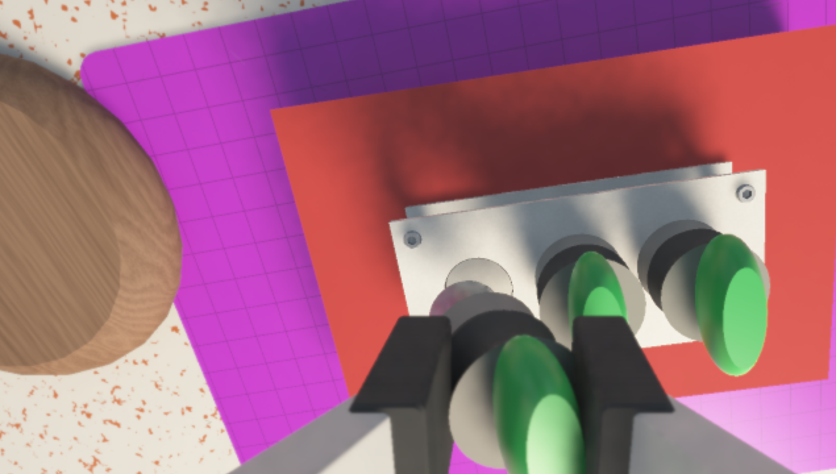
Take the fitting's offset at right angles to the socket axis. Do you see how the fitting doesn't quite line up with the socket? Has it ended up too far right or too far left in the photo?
It's ended up too far left.

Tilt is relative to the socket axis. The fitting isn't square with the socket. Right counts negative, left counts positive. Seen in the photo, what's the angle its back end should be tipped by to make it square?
18°

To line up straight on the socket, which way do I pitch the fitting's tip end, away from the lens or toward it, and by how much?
Toward the lens, 5°

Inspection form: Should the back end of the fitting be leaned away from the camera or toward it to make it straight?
The back end should be leaned 5° away from the camera.

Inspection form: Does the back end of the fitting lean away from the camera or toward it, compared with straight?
The back end leans 5° toward the camera.
